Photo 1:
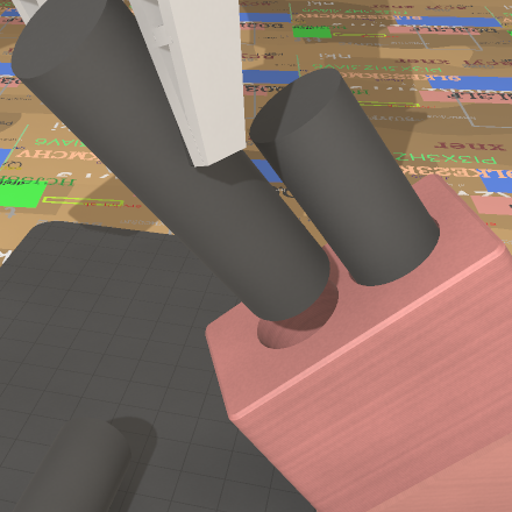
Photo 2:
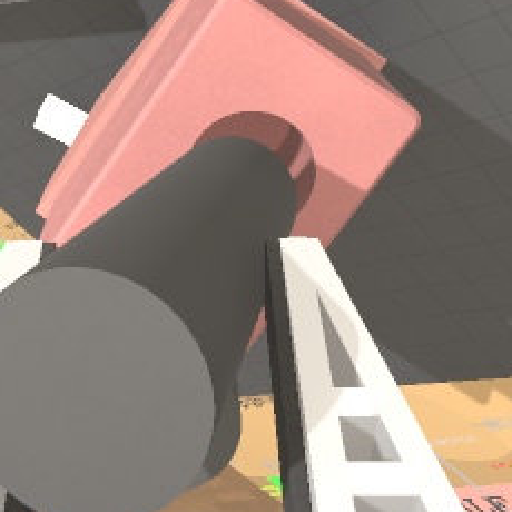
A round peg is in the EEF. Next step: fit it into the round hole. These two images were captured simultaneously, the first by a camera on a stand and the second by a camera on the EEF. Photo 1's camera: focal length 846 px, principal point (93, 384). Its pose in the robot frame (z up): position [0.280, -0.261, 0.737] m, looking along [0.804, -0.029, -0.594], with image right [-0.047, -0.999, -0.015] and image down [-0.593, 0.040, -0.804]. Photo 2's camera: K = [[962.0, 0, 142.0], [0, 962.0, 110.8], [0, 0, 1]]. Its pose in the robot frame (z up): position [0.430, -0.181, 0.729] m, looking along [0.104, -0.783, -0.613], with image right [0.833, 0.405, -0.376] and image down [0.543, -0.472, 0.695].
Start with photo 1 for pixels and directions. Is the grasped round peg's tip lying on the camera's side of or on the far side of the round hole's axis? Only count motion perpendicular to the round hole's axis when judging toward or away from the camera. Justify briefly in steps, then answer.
Photo 1: tip at (286, 280), round hole at (296, 312)
Photo 2: tip at (231, 200), round hole at (250, 173)
Let g be the gap along the axis, d the offset away from photo 1's camera, and s the offset to the right in photo 1
s ≈ 3.2 mm
In photo 1 it looks 8.1 mm out along the axis: 0.82 g + 0.57 d = 8.1
In photo 2 it looks -4.6 mm across the axis (right is positive): 0.77 d - 0.64 s = -4.6
Solving: g = 12.2 mm, d = -3.3 mm
So: camera's side
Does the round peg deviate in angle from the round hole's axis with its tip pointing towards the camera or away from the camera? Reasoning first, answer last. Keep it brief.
If it were straight, the round peg would be seen about 58° from end-on
It's seen about 44° from end-on
Its tail end leans 58 - 44 = 14° towards the camera, so its tip points away from the camera
So: away
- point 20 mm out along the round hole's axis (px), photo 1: (256, 263)
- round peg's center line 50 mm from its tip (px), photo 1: (181, 164)
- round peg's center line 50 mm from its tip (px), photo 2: (177, 272)
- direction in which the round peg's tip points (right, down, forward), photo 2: [0.23, -0.10, 0.97]
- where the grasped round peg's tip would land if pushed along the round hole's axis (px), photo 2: (228, 179)
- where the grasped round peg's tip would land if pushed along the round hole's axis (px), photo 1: (310, 310)
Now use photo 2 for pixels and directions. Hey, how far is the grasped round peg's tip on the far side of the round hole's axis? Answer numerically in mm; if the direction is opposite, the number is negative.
+0.6
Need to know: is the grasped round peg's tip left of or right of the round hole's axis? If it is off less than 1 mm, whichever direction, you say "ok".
left
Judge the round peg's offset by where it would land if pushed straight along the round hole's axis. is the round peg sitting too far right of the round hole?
no
